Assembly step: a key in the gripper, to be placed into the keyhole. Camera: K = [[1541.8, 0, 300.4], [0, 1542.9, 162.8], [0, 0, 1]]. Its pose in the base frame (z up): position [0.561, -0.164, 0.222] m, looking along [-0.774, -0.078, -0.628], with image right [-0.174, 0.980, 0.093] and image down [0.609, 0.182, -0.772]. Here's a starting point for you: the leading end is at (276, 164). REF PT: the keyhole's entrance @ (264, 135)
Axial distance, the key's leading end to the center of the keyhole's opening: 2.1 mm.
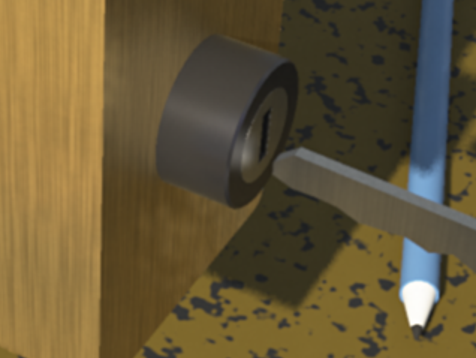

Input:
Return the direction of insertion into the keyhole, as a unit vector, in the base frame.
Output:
[-0.27, -0.96, 0.00]

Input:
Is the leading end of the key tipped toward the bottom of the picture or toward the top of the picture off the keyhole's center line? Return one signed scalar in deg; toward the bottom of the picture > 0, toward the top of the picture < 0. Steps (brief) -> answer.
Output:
Leading end at (276, 164)
20 mm back along its center line: (409, 219)
If it were straight, that would be at (412, 215)
The difference has a component of 4.2 px toward the bottom of the picture
At about 7.61 px/mm, that's 4.2 / 7.61 = 0.6 mm
Its rear end leans asin(0.6 / 20) = 2° that way, so its leading end points toward the top of the picture
Answer: -2

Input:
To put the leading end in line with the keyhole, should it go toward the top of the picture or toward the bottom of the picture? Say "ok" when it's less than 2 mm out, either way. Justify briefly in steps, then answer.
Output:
Leading end at (276, 164), keyhole at (264, 135)
Gap along the axis ≈ 2.1 mm
Pushed straight in, it lands at (262, 158)
Its miss has a component of 22.8 px toward the bottom of the picture
Scale that way ≈ 7.42 px/mm
Offset = 22.8 / 7.42 = 3.1 mm
Answer: Up

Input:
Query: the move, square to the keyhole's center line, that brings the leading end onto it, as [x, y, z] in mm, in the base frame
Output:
[0.1, 0.0, 4.2]

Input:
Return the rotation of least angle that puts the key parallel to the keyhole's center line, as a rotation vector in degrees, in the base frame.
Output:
[0, 0, 3]

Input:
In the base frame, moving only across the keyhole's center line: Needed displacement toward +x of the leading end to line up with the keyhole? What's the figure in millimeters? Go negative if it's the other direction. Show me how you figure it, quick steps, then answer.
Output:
Move toward the bottom of the picture ≈ -3.1 mm, along [0.63, -0.18, -0.76]
Move away from the viewer ≈ -2.8 mm, along [-0.73, 0.20, -0.65]
x: -3.1 × 0.63 + -2.8 × -0.73 = 0.1 mm
Answer: 0.1

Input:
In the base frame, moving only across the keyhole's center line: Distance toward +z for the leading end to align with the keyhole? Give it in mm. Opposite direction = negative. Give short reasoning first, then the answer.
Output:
Move toward the bottom of the picture ≈ -3.1 mm, along [0.63, -0.18, -0.76]
Move away from the viewer ≈ -2.8 mm, along [-0.73, 0.20, -0.65]
z: -3.1 × -0.76 + -2.8 × -0.65 = 4.2 mm
Answer: 4.2

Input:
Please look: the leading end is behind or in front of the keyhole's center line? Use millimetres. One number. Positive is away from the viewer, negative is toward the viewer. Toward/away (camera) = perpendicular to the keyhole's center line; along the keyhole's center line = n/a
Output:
2.8

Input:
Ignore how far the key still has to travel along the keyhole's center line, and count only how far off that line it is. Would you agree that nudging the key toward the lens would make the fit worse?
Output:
No

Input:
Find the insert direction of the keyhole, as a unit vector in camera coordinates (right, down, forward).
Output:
[-0.90, -0.34, 0.28]

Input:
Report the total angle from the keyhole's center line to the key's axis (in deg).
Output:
3
